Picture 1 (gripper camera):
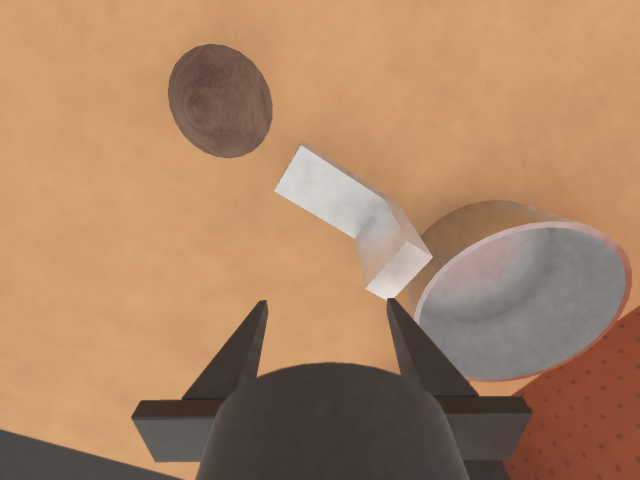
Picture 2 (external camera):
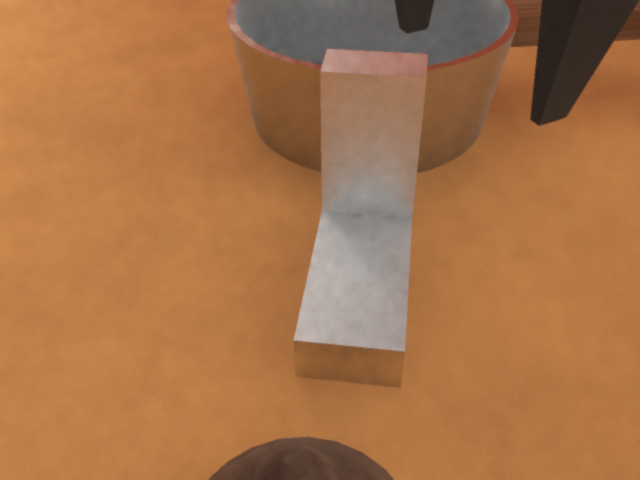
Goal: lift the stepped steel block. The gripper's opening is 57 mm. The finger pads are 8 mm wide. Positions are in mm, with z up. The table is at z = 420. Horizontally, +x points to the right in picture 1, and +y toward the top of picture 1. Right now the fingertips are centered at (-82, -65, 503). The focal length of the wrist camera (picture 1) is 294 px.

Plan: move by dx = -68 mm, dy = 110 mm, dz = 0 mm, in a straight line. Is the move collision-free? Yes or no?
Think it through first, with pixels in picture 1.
Path of the gripper's tip: (326, 305) to (108, 24)
Height above the table: 83 mm to 83 mm
Nothing is in the way.
Answer: Yes

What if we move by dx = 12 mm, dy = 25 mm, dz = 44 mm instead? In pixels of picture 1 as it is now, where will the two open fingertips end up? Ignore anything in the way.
(275, 339) and (462, 337)

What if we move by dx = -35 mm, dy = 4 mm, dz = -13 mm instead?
(203, 282) and (314, 280)

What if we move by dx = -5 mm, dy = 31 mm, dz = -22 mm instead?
(258, 226) and (373, 224)

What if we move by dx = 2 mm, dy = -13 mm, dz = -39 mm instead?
(283, 280) and (376, 278)

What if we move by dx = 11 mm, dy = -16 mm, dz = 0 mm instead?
(292, 330) and (406, 328)

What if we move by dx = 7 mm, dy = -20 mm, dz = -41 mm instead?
(292, 287) and (382, 285)

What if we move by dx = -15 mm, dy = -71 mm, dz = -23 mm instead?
(259, 365) and (345, 364)
